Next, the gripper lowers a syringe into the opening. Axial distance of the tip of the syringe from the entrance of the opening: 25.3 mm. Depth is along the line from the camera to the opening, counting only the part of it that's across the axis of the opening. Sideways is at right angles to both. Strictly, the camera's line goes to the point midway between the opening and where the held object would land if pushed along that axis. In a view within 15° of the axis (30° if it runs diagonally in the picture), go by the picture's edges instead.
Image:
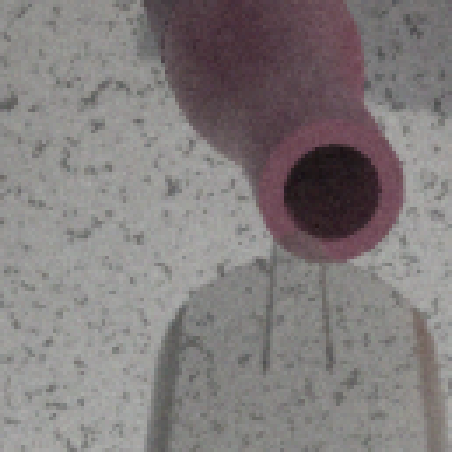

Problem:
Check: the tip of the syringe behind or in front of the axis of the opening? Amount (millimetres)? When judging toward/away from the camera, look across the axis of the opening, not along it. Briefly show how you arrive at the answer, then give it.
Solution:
Leading end at [297, 255], opening at [332, 192]
Gap along the axis ≈ 25.3 mm
Pushed straight in, it lands at [254, 152]
Its miss has a component of 70.9 px toward the viewer
Scale that way ≈ 11.05 px/mm
Offset = 70.9 / 11.05 = 6.4 mm
So: 6.4 mm in front
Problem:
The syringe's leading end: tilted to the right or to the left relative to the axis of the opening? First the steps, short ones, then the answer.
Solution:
Leading end at [297, 255]
20 mm back along its center line: [297, 390]
If it were straight, that would be at [343, 364]
The difference has a component of 53.0 px to the left
At about 15.43 px/mm, that's 53.0 / 15.43 = 3.4 mm
Its rear end leans asin(3.4 / 20) = 10° that way, so its leading end points to the right
So: right
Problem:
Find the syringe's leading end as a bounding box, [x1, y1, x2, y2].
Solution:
[271, 231, 323, 279]
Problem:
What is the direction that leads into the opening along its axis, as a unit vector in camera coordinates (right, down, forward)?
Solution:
[-0.15, -0.51, 0.85]
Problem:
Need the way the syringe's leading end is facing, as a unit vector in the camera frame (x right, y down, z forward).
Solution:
[0.00, -0.59, 0.81]
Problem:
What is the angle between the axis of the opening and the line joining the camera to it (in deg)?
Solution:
21
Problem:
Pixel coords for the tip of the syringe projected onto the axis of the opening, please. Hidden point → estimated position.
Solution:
[387, 300]
